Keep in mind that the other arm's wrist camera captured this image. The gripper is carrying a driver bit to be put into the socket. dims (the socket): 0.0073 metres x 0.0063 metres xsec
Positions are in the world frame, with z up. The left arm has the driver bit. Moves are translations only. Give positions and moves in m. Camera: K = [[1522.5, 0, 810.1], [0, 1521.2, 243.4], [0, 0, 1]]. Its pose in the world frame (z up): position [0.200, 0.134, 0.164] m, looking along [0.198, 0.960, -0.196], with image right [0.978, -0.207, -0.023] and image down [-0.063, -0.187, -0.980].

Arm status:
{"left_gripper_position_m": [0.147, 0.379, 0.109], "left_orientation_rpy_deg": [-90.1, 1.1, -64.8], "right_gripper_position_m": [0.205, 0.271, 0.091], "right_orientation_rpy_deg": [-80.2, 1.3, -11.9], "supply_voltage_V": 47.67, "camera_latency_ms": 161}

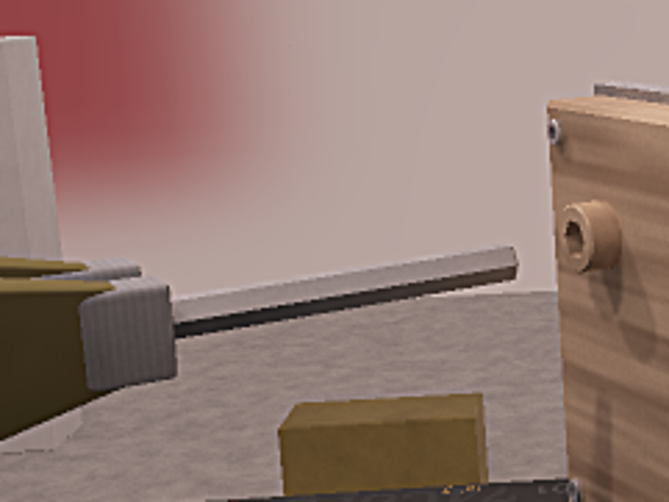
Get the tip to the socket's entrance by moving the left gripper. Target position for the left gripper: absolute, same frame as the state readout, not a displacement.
[0.158, 0.384, 0.111]
